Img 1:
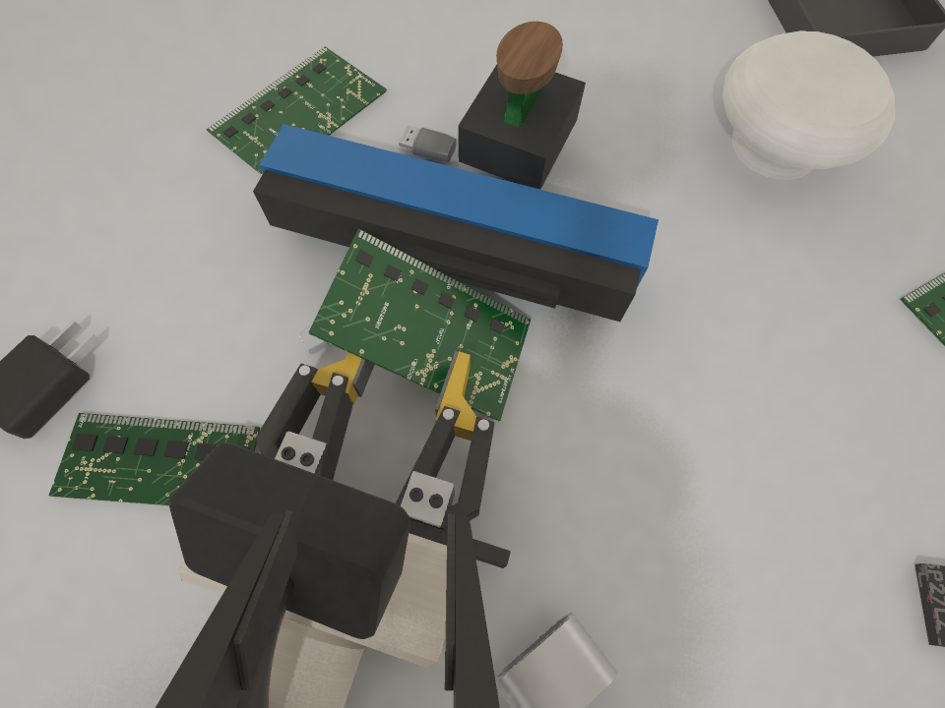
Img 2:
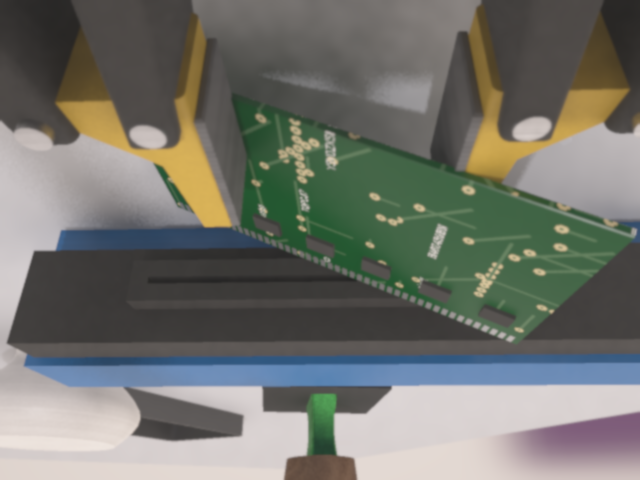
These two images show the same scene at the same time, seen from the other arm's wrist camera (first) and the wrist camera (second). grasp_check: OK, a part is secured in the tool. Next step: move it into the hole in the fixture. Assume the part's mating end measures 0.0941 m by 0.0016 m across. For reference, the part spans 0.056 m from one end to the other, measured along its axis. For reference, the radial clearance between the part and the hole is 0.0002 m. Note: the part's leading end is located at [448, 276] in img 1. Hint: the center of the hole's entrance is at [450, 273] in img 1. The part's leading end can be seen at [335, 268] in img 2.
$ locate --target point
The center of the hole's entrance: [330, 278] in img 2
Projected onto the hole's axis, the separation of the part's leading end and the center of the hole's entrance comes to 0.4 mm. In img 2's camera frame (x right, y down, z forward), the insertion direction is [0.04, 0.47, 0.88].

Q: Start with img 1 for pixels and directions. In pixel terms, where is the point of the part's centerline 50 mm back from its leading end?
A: [413, 368]
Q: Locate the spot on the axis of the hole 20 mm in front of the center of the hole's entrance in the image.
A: [437, 309]
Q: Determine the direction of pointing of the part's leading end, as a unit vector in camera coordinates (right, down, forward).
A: [0.30, -0.87, 0.40]
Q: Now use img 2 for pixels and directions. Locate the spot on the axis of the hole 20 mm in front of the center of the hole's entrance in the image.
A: [328, 241]
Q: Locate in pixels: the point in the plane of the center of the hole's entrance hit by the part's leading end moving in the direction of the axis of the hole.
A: [335, 268]
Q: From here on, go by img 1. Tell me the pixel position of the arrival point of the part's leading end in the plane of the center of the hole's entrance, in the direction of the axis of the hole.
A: [448, 275]
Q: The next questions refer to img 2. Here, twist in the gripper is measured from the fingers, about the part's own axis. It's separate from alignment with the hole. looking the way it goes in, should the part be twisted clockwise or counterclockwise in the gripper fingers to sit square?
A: counterclockwise
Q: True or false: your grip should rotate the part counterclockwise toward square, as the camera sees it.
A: True
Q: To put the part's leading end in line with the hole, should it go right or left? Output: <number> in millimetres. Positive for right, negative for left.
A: -1.2
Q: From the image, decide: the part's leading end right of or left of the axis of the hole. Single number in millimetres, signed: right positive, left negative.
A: 1.2
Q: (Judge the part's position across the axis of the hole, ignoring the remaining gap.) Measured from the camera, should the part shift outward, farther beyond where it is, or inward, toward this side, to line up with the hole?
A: Inward
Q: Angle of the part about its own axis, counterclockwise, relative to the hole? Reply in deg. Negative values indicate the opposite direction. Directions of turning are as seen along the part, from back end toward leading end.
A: -24
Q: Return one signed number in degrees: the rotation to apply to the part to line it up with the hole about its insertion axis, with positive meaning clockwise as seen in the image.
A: -24
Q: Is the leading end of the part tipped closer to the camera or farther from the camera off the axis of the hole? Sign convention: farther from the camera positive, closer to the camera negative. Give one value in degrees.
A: 1
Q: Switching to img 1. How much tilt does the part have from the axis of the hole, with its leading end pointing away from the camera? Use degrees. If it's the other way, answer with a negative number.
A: 1
